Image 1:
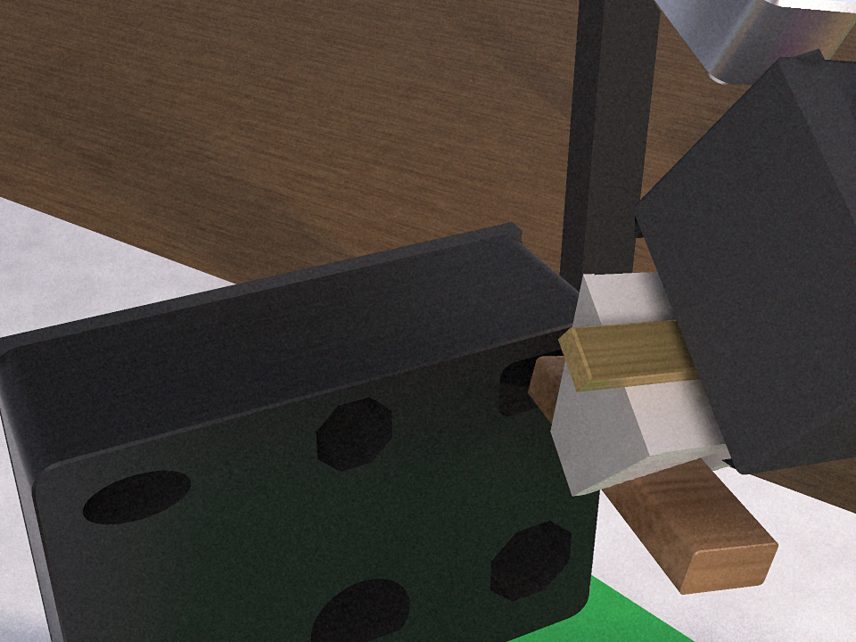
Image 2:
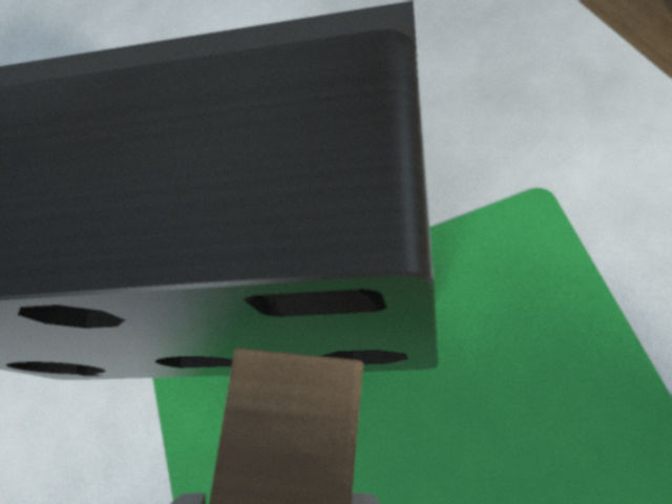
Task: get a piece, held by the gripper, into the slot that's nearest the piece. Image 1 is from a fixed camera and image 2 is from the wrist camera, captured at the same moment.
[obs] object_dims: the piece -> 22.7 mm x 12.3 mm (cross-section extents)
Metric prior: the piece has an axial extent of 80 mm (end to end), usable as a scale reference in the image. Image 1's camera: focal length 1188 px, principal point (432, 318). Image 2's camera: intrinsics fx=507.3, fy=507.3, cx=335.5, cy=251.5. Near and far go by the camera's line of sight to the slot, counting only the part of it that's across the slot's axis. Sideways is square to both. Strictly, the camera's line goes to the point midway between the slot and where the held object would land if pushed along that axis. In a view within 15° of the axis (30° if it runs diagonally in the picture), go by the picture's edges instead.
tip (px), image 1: (568, 374)
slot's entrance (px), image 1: (543, 380)
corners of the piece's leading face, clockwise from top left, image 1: (536, 355), (610, 354), (598, 392), (526, 394)
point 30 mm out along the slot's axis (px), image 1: (601, 438)
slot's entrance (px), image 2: (317, 304)
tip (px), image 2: (300, 358)
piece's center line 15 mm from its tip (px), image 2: (289, 445)
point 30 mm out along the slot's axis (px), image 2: (315, 457)
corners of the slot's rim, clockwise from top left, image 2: (237, 296), (379, 287), (388, 311), (266, 317)
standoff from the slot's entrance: 13 mm
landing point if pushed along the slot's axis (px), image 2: (302, 290)
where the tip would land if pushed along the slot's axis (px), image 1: (543, 350)
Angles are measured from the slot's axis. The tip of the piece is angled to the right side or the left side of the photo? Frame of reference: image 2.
It is angled to the right side.
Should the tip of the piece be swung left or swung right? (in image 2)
It should be swung left.
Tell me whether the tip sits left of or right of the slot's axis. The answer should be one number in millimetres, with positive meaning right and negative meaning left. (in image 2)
-3
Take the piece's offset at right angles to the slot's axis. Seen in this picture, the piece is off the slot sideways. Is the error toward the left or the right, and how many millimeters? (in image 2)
Toward the left, 3 mm
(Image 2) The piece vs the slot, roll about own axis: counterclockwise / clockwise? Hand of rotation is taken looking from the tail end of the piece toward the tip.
clockwise
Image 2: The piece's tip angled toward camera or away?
toward
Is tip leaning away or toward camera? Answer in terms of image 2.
toward
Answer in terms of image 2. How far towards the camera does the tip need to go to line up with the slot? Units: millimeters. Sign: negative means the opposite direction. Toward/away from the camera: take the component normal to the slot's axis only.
-10
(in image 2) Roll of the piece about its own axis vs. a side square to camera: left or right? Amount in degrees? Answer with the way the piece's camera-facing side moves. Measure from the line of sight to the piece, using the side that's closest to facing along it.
5 degrees left
